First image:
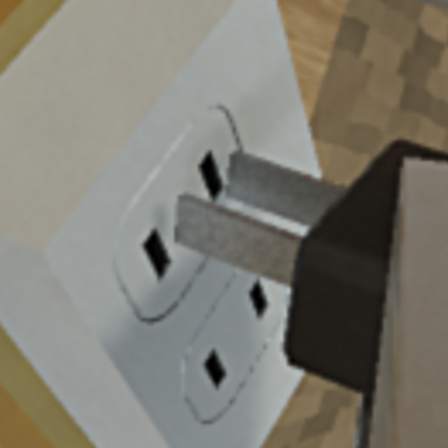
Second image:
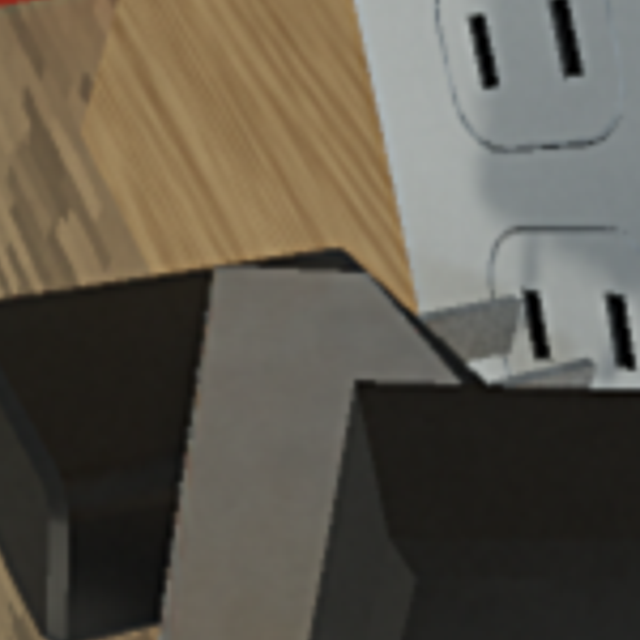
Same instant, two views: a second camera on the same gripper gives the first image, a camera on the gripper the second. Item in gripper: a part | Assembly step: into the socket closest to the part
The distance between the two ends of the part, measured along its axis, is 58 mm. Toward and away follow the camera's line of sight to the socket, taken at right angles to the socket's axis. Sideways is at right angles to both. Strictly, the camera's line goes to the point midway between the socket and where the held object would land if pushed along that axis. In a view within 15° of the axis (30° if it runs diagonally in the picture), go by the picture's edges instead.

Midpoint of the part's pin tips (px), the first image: [204, 193]
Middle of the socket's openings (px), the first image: [185, 214]
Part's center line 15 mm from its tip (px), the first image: [315, 235]
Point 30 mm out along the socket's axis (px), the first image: [406, 294]
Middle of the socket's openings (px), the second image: [577, 328]
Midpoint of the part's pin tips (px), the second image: [550, 354]
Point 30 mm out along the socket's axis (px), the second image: [334, 422]
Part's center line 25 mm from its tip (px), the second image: [340, 402]
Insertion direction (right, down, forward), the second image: [0.88, -0.22, 0.43]
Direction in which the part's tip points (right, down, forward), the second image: [0.92, -0.11, 0.39]
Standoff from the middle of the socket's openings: 2.0 mm
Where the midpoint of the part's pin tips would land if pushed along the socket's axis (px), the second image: [564, 348]
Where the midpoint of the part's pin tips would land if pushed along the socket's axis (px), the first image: [190, 189]

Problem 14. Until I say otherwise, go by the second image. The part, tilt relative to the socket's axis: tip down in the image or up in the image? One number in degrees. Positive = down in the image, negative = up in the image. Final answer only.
7

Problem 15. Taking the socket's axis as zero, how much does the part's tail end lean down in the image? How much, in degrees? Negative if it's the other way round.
-7

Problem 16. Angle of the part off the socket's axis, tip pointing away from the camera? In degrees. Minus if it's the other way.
-1

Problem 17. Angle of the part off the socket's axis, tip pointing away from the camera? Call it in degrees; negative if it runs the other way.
-1

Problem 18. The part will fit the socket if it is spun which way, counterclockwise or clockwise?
counterclockwise

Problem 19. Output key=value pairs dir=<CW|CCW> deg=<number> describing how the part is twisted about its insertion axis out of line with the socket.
dir=CW deg=26

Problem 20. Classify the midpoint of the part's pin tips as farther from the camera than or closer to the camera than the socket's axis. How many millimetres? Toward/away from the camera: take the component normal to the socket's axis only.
3.0 mm farther

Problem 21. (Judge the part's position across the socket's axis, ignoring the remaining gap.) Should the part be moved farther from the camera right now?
No
